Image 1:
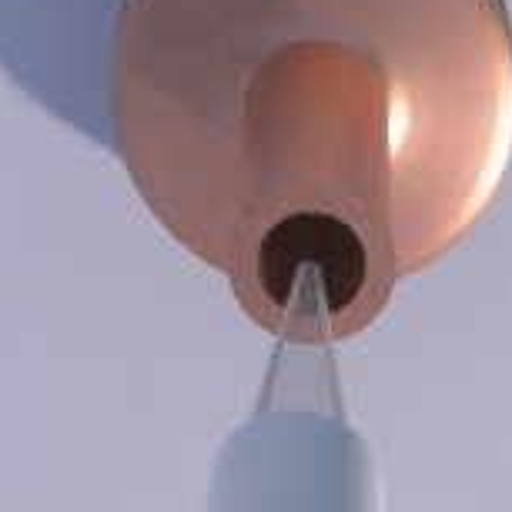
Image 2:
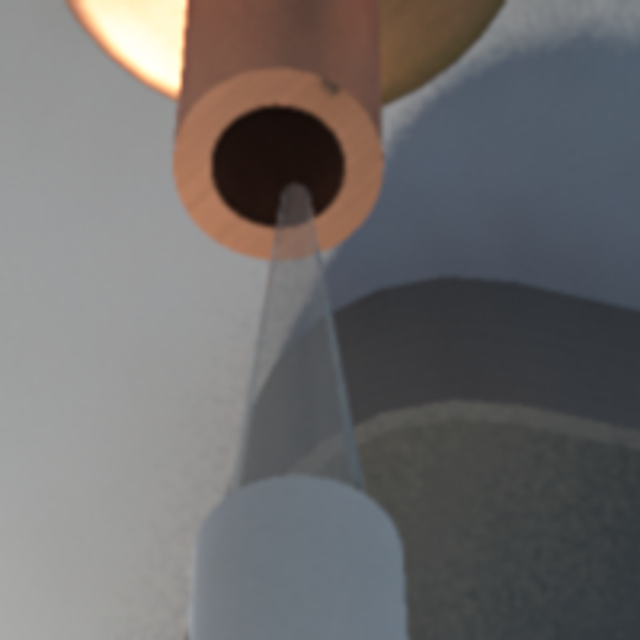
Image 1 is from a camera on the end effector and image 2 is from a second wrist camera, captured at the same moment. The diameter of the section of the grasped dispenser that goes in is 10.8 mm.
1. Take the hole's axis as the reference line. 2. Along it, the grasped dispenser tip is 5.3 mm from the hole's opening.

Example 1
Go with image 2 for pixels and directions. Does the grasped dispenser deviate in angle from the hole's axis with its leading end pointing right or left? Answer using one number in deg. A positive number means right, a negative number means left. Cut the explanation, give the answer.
-1

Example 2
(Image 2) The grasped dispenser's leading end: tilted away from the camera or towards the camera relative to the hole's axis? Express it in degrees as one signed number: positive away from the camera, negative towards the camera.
1

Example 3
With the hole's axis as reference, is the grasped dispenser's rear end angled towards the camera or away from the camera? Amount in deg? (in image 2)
towards, 1 degree

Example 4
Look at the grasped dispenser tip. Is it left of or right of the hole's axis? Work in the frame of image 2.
right
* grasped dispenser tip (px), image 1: (309, 270)
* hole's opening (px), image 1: (311, 265)
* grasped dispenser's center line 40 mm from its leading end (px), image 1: (298, 449)
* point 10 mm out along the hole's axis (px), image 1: (311, 304)
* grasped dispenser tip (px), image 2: (295, 196)
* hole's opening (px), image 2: (278, 167)
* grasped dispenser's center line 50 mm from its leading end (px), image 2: (297, 583)
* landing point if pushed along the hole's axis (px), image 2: (296, 162)
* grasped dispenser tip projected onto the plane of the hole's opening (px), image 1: (309, 250)

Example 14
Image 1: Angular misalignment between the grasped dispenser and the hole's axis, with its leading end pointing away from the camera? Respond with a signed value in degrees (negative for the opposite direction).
1

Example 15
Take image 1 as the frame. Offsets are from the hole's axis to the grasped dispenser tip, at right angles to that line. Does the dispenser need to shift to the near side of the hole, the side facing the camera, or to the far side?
far

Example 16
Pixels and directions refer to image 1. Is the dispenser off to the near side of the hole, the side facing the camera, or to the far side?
near

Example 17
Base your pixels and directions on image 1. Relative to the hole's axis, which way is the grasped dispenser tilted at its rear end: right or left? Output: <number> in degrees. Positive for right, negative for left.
-1

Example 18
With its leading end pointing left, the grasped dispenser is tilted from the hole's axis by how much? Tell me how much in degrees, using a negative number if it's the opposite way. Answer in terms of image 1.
-1
